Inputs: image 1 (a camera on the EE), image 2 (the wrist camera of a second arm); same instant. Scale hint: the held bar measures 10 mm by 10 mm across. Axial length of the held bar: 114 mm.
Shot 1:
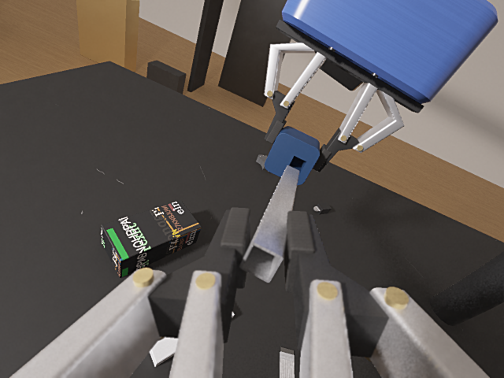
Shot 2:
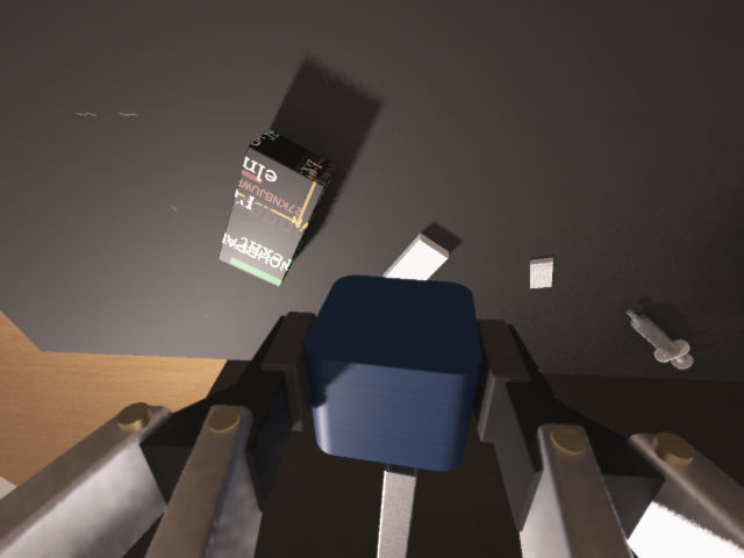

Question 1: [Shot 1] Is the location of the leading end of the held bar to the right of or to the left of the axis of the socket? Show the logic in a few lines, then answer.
Tip at [290, 174], socket at [297, 164]
Gap along the axis ≈ 25.7 mm
Pushed straight in, it lands at [294, 162]
Its miss has a component of 3.5 px to the left
Scale that way ≈ 1.24 px/mm
Offset = 3.5 / 1.24 = 2.8 mm
=> Left

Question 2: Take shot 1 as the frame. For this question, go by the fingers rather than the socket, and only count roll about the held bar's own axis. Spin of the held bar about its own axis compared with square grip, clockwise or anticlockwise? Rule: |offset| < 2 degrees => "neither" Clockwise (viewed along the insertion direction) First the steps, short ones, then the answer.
Across its tip, its midline runs from [284, 171] to [296, 177]
Square in the fingers, that would run from [283, 173] to [297, 174]
So it's rolled about 22° clockwise
=> Clockwise

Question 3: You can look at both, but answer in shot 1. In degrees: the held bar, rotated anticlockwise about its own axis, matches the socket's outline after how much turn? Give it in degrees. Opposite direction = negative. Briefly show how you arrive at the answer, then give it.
Across its tip, its midline runs from [284, 171] to [296, 177]
Matched to the socket, that would run from [284, 170] to [296, 177]
So it's rolled about 1° anticlockwise
=> -1

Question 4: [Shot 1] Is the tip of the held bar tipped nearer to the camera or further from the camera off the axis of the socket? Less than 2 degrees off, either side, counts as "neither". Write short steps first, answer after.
Tip at [290, 174]
50 mm back along its center line: [283, 195]
If it were straight, that would be at [280, 206]
The difference has a component of 11.7 px nearer to the camera
At about 1.64 px/mm, that's 11.7 / 1.64 = 7.1 mm
Its tail end leans asin(7.1 / 50) = 8° that way, so its tip points further from the camera
=> Further
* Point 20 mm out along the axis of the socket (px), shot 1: [294, 173]
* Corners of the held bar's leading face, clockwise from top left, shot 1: [287, 164], [300, 171], [293, 183], [281, 177]
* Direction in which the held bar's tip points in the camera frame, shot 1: [0.22, -0.28, 0.93]
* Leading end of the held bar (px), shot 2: [402, 460]
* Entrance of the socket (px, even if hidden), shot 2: [415, 405]
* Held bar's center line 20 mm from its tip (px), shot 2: [397, 504]
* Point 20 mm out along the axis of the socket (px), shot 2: [412, 450]
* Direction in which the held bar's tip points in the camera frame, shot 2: [0.05, -0.93, -0.38]
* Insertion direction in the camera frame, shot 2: [-0.01, -0.87, -0.49]
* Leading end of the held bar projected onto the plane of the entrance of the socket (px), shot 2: [405, 403]

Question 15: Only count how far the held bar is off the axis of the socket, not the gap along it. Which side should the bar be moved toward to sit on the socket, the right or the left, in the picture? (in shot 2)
right

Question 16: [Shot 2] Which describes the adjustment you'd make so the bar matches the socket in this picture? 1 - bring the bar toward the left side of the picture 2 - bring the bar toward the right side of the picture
2
